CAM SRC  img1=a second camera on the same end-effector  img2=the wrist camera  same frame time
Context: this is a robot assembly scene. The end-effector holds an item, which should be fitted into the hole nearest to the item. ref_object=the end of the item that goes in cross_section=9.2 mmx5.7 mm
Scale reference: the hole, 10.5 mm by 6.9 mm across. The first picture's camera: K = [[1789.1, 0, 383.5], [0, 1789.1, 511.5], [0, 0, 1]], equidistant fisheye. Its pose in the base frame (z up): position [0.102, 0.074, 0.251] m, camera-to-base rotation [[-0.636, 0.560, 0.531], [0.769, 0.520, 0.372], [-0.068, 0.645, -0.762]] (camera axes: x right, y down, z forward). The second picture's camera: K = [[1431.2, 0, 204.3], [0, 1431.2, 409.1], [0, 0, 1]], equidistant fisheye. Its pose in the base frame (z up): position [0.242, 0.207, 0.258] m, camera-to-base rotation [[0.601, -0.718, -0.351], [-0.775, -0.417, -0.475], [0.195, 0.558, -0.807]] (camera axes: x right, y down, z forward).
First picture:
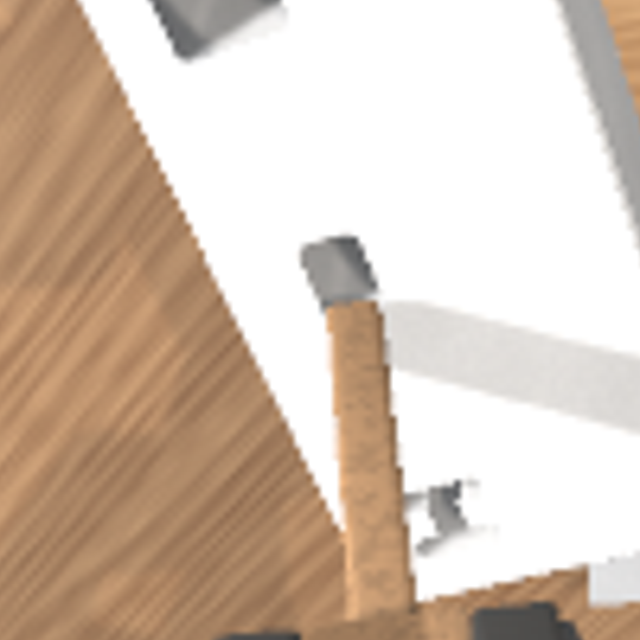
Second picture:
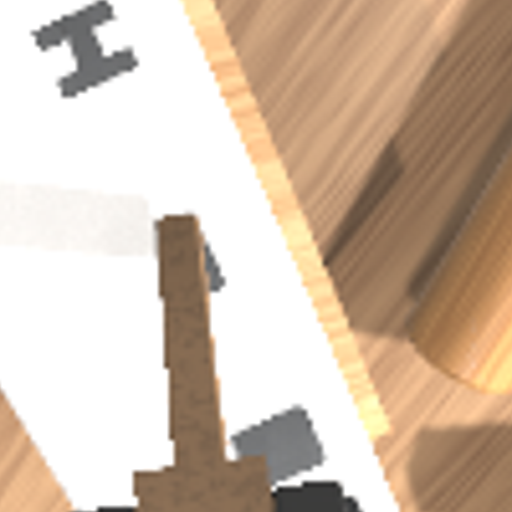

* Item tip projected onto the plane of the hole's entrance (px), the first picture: (359, 322)
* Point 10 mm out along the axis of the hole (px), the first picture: (332, 334)
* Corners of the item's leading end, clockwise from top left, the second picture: (153, 217), (198, 211), (206, 272), (162, 278)
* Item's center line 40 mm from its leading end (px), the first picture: (382, 588)
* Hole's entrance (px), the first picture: (341, 279)
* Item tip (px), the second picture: (180, 245)
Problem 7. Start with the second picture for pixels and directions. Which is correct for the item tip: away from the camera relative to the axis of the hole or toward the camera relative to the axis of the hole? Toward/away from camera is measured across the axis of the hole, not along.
Toward
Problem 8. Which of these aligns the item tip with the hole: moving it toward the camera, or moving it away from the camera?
Away
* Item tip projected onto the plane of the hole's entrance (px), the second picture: (175, 233)
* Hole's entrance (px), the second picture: (191, 267)
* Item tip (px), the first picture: (357, 340)
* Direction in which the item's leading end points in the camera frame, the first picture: [-0.06, -0.61, 0.79]
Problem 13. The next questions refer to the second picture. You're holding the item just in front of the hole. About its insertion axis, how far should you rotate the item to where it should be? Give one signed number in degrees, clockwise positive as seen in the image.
-15°
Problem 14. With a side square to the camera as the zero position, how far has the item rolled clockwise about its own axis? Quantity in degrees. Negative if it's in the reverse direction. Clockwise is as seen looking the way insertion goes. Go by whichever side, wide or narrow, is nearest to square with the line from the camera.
-2
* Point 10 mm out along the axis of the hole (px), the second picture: (205, 305)
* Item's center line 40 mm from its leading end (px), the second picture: (199, 441)
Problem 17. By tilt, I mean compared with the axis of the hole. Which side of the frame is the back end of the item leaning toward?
Left
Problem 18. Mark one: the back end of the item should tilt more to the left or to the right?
right
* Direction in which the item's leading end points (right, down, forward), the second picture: [-0.06, -0.61, 0.79]
